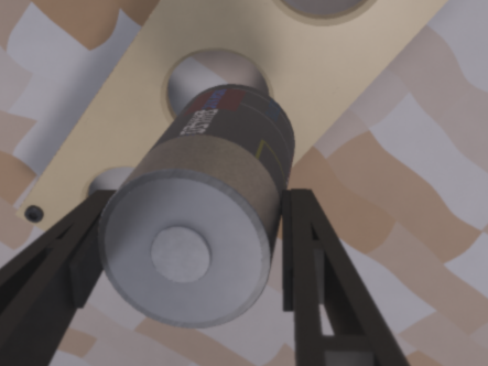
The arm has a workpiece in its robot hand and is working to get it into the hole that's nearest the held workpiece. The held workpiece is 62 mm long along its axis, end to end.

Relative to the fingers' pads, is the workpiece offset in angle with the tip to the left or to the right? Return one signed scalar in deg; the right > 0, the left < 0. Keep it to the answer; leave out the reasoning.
5
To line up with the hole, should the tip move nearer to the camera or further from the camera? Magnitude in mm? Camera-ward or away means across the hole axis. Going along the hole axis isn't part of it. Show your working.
Tip at (234, 142), hole at (217, 101)
Gap along the axis ≈ 32.8 mm
Pushed straight in, it lands at (240, 88)
Its miss has a component of 15.9 px nearer to the camera
Scale that way ≈ 2.81 px/mm
Offset = 15.9 / 2.81 = 5.7 mm
So: Further, 5.7 mm
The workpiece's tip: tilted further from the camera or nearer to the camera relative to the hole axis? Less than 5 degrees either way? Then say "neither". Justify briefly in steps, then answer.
Tip at (234, 142)
50 mm back along its center line: (194, 225)
If it were straight, that would be at (219, 268)
The difference has a component of 34.1 px nearer to the camera
At about 3.83 px/mm, that's 34.1 / 3.83 = 8.9 mm
Its rear end leans asin(8.9 / 50) = 10° that way, so its tip points further from the camera
So: Further
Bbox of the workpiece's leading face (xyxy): [175, 83, 295, 197]
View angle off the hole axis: 28 degrees
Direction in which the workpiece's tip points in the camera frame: [0.18, -0.31, 0.94]
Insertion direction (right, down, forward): [0.08, -0.49, 0.87]
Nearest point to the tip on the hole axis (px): (206, 155)
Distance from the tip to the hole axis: 8.9 mm
